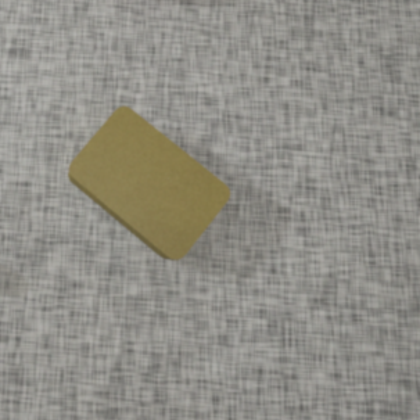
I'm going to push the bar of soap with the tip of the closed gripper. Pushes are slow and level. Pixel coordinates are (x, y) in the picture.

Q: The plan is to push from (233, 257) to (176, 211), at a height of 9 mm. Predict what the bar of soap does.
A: It slides along with almost no turn.

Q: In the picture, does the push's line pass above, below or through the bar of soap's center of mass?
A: Through it

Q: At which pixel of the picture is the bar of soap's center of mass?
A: (145, 183)
